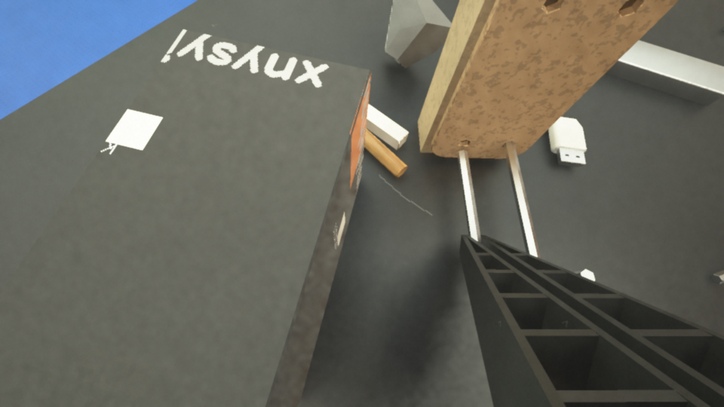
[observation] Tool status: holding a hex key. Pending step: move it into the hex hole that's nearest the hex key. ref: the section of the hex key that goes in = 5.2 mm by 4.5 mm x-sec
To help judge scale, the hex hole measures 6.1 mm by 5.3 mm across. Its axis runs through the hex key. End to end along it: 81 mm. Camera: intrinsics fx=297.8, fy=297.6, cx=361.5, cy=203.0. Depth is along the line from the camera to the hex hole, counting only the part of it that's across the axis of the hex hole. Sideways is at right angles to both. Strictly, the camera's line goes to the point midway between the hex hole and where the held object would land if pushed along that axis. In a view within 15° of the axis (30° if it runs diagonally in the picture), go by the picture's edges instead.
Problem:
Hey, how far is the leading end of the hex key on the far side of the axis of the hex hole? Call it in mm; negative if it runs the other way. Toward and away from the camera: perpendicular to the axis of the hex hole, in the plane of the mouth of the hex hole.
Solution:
+3

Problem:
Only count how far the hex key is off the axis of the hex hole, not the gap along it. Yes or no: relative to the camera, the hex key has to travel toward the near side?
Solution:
Yes

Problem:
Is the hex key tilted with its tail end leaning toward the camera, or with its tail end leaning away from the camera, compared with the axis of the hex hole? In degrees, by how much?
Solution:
0°

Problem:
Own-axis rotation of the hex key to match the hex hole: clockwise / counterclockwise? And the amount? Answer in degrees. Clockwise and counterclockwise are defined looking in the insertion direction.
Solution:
Hard to tell from this view: probably between 23° clockwise and 21° counterclockwise. I'd look again from closer, or from another side.

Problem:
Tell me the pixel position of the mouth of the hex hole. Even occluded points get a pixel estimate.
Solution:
(464, 143)

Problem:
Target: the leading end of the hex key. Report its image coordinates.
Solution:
(462, 152)

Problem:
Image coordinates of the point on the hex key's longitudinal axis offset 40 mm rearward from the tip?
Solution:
(472, 223)

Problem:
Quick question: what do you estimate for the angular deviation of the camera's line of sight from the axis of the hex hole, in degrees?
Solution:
58°

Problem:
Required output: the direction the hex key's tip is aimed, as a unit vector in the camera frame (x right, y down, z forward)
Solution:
[0.00, -0.92, 0.38]

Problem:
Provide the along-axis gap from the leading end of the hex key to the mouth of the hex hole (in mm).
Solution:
3 mm

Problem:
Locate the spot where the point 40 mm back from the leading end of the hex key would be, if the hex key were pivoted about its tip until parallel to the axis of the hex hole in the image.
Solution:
(472, 223)

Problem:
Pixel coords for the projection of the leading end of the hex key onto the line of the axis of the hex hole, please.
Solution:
(465, 148)

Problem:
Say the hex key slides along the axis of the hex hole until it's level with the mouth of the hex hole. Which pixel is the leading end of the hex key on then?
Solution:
(461, 147)
